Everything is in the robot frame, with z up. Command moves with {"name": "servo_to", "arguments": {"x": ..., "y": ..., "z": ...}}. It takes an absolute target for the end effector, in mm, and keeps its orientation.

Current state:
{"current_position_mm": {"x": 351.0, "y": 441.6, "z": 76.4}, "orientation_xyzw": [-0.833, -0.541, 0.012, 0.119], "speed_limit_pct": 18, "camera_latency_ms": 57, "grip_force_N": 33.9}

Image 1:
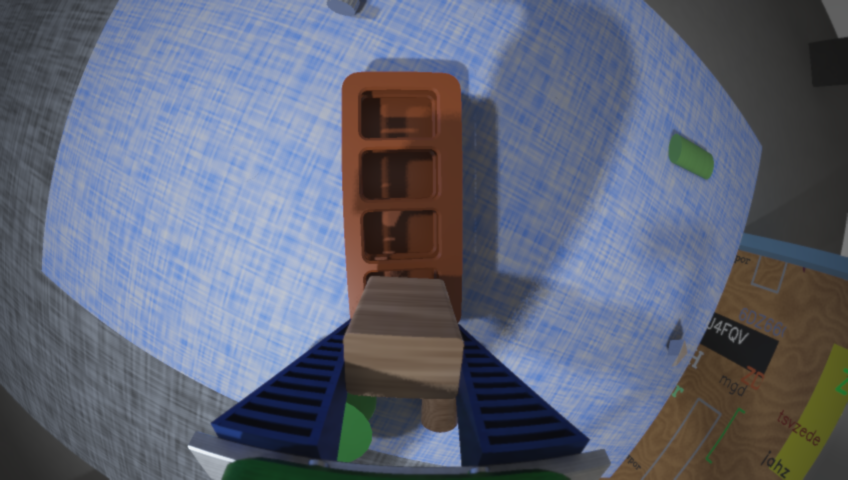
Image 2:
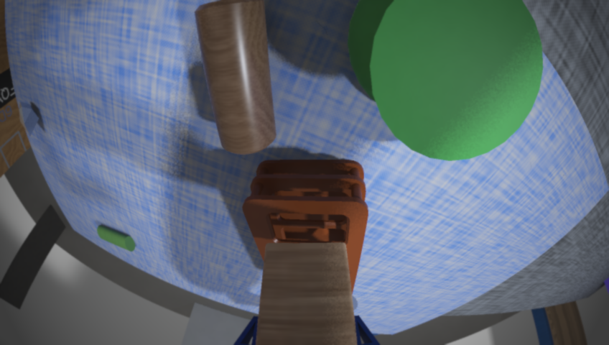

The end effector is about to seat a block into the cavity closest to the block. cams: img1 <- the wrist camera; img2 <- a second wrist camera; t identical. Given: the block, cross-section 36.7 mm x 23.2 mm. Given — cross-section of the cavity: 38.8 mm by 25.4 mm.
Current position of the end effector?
{"x": 351.0, "y": 441.6, "z": 76.4}

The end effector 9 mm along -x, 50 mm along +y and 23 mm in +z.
{"name": "servo_to", "arguments": {"x": 342.0, "y": 491.6, "z": 99.4}}

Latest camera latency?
57 ms
